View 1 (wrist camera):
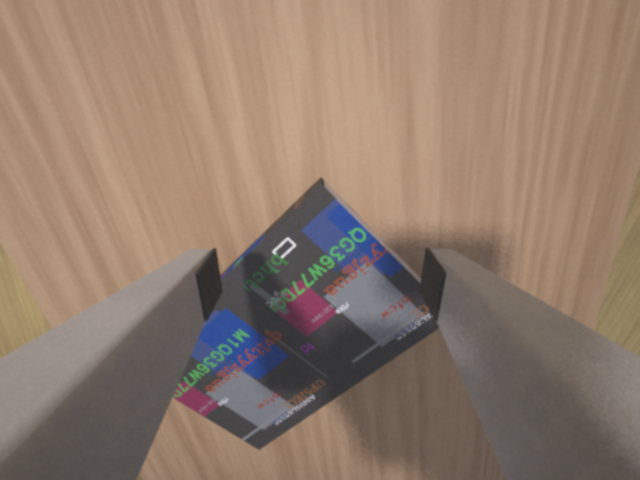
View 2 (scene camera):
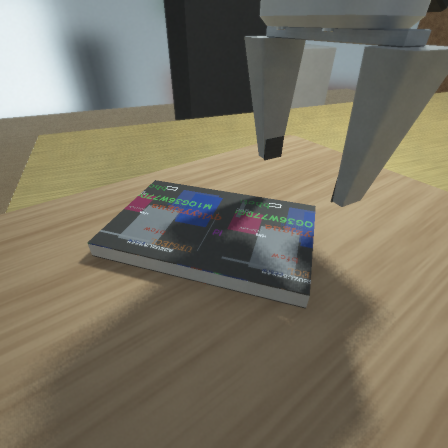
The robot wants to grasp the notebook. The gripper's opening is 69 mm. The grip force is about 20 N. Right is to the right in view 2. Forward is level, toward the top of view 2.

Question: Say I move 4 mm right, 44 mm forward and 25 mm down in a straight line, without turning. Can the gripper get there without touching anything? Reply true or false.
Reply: true
